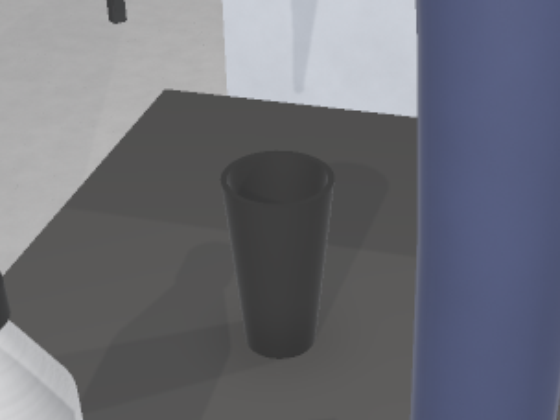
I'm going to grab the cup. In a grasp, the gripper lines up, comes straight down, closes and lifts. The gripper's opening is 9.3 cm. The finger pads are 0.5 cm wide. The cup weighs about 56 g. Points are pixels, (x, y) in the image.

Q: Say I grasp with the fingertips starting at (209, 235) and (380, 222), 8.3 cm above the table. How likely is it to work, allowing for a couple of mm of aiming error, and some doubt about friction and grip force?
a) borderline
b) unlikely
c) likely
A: a
